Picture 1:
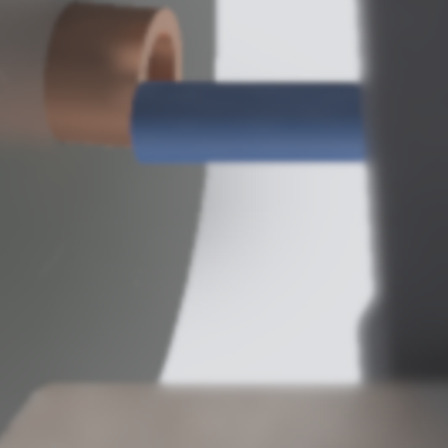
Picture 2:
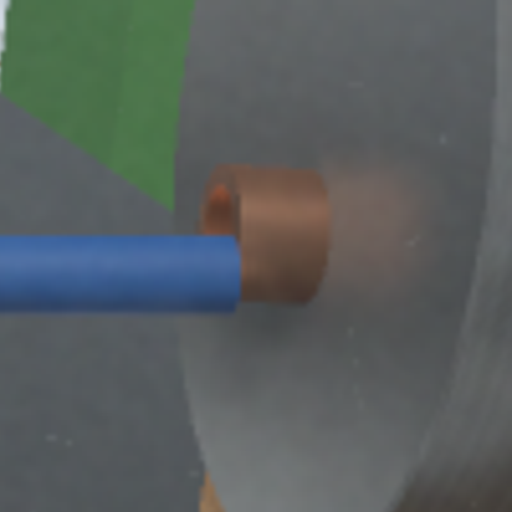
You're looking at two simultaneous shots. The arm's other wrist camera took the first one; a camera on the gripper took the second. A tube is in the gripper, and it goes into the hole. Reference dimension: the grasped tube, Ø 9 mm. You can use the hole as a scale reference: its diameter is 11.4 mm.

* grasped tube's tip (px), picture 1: [142, 121]
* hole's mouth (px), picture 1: [160, 78]
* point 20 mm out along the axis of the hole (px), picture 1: [329, 92]
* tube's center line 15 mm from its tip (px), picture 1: [279, 121]
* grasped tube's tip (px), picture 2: [230, 274]
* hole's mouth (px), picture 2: [218, 231]
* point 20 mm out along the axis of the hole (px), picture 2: [56, 221]
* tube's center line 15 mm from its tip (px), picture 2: [98, 274]
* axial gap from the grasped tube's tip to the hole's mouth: 2.9 mm
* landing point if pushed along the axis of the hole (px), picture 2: [255, 276]
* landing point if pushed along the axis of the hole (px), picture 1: [116, 119]
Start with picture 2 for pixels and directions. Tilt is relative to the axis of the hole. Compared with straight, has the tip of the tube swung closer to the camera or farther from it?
closer
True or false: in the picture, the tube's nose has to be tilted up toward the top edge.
False
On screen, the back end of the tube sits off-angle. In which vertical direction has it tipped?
Down
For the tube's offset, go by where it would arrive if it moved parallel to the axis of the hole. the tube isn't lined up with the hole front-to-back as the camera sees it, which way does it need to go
back, away from the camera
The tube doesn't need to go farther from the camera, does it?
Yes, it does.
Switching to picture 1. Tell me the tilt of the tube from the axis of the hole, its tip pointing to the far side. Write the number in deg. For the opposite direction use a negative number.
-0.1
